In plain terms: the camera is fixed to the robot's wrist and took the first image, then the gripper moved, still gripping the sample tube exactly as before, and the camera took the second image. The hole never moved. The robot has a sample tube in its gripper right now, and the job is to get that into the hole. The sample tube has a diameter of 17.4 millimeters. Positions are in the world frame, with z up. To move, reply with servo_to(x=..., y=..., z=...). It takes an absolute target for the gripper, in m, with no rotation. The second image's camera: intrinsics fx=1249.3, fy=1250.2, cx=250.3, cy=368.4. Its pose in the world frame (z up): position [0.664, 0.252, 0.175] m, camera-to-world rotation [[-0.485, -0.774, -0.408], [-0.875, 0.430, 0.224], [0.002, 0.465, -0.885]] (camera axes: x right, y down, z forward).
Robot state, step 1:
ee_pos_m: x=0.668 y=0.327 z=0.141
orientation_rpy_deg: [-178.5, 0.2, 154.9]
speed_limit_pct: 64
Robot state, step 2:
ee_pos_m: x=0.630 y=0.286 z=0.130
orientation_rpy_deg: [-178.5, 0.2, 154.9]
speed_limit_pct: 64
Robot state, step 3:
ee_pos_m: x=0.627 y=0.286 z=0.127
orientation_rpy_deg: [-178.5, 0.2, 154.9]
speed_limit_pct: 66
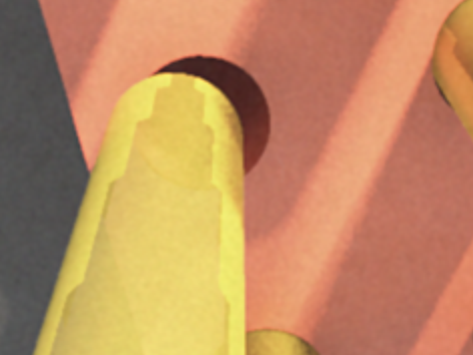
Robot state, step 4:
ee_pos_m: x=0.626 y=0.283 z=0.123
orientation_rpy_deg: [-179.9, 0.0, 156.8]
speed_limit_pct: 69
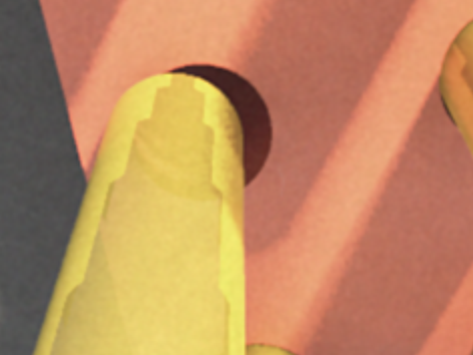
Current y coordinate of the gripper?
0.283
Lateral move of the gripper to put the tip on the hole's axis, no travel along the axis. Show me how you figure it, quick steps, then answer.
Now at x=0.626 y=0.283 z=0.123
Move by x=-0.002 y=-0.003 z=0.000
x: 0.626 - 0.002 = 0.624
y: 0.283 - 0.003 = 0.280
z: 0.123 + 0.000 = 0.123
Answer: servo_to(x=0.624, y=0.280, z=0.123)
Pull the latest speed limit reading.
69%
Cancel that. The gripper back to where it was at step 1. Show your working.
Now at x=0.626 y=0.283 z=0.123
Move by x=0.042 y=0.044 z=0.018
x: 0.626 + 0.042 = 0.668
y: 0.283 + 0.044 = 0.327
z: 0.123 + 0.018 = 0.141
Answer: servo_to(x=0.668, y=0.327, z=0.141)
